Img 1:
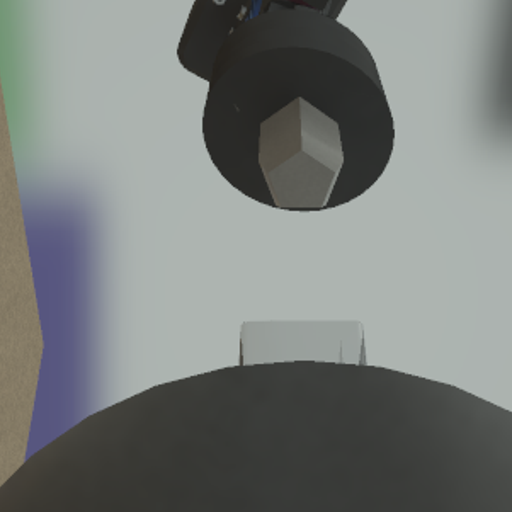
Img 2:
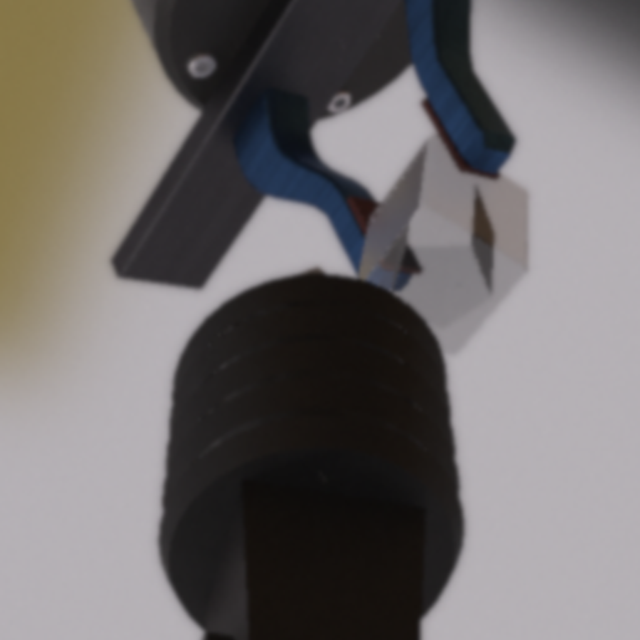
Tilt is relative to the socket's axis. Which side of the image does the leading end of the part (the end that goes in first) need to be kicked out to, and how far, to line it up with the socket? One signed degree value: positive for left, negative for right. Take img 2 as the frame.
-8°

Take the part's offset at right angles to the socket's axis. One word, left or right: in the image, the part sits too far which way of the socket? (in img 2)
left

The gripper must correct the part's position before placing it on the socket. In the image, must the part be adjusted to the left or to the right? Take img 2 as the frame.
To the right

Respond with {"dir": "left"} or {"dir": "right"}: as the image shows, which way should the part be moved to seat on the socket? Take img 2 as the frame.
{"dir": "right"}

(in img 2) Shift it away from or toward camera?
Away

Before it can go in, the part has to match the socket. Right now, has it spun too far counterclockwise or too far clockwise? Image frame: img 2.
counterclockwise

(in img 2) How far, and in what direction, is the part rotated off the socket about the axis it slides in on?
18 degrees counterclockwise

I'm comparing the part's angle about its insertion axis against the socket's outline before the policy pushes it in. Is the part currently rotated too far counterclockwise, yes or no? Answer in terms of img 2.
Yes.

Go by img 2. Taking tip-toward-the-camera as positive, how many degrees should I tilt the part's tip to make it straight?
-4 degrees

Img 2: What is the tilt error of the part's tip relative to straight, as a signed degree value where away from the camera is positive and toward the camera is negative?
-4°
